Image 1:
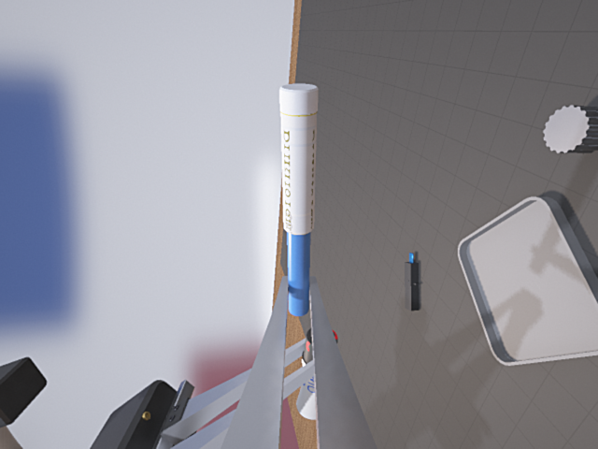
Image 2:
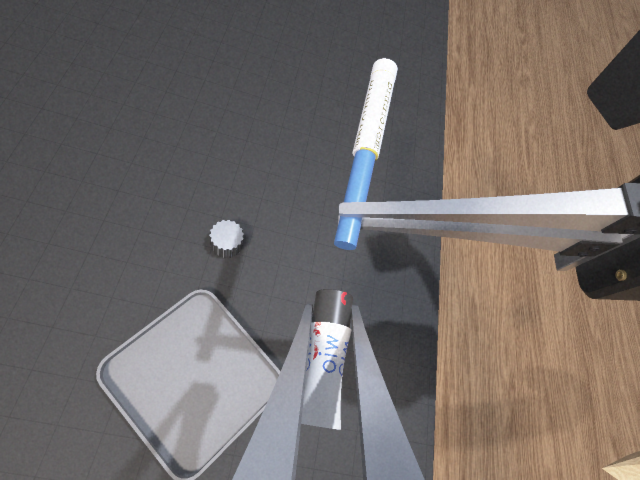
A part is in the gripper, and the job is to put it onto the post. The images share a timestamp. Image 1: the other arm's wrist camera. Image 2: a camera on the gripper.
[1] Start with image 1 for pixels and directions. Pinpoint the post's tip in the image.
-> x=298, y=308
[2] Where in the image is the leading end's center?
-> x=322, y=336
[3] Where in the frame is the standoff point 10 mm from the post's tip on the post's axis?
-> x=298, y=323
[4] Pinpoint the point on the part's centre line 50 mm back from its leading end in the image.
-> x=312, y=402
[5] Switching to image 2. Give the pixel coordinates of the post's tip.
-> x=344, y=245
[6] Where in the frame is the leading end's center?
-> x=334, y=295
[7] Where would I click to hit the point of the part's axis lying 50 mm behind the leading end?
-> x=318, y=419
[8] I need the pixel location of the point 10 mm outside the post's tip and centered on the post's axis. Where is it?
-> x=339, y=267
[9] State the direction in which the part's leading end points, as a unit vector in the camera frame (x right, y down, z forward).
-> [0.14, -0.90, 0.42]
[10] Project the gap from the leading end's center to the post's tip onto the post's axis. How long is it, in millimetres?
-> 19.4 mm
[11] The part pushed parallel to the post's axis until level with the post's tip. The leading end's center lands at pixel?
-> x=343, y=254
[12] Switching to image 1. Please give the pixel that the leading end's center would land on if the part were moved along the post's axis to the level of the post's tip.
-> x=323, y=308
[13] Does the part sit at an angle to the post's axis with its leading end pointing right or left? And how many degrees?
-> Right, 4 degrees
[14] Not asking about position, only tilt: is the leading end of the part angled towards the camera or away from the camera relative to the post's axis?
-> Away
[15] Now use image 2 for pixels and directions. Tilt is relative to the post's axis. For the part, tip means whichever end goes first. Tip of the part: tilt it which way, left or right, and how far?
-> 5° to the right
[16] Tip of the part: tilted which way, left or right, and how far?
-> 5° to the left
